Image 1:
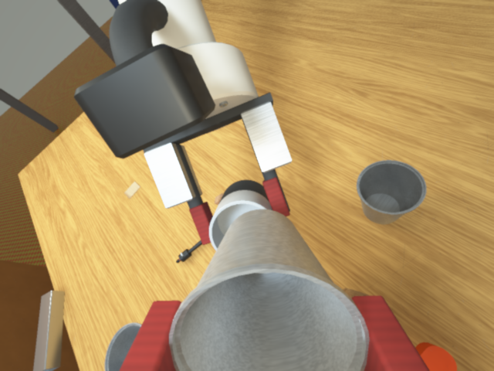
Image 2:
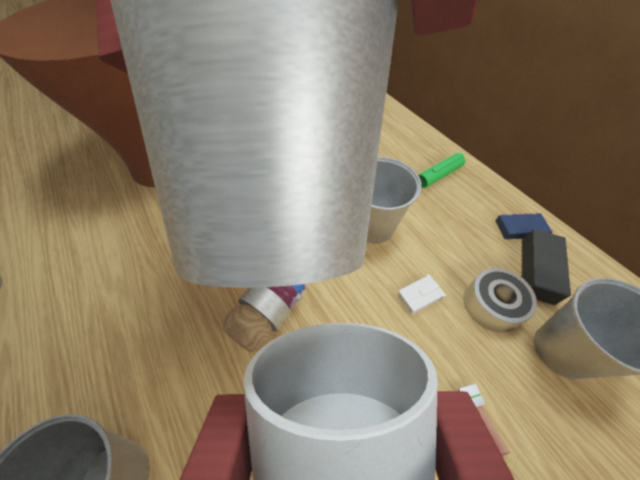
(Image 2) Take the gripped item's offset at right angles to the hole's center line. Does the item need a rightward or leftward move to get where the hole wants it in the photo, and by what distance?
Rightward, 12.7 mm
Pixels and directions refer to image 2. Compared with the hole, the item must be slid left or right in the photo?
Right
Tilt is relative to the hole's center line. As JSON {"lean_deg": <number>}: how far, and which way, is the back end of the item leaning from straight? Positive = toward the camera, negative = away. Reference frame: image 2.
{"lean_deg": -3}
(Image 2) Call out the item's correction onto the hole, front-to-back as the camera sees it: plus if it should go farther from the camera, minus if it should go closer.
+1.7 mm
